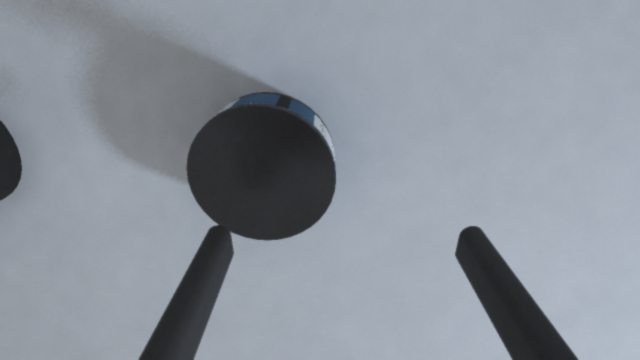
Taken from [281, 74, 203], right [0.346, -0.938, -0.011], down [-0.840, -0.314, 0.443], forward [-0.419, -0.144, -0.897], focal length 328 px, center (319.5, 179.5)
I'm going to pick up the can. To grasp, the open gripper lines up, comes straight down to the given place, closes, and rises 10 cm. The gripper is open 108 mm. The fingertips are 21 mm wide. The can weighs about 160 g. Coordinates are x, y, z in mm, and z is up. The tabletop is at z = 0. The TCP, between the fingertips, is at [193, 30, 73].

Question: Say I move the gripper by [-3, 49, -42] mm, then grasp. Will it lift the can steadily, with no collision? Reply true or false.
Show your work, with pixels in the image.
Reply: Open fingertips: [169, 177] and [353, 177]
Their height above the table: 31 mm
Way in: clear.
The fingers overlap it by 4 mm from their tips.
Width at the pads: 84 mm
Once gripped, the pads press on it head-on.
Weight: about 160 g
Center of mass: [266, 167], 1 mm horizontally from the middle of where it's gripped
The pads can hold that.
Answer: true

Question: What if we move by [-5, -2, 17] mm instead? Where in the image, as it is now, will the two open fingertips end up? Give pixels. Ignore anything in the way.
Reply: [226, 274] and [467, 275]

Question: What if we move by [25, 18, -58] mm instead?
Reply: [236, 144] and [415, 144]

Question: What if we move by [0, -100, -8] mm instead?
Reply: [414, 284] and [612, 285]

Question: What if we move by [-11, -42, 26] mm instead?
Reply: [303, 323] and [545, 325]
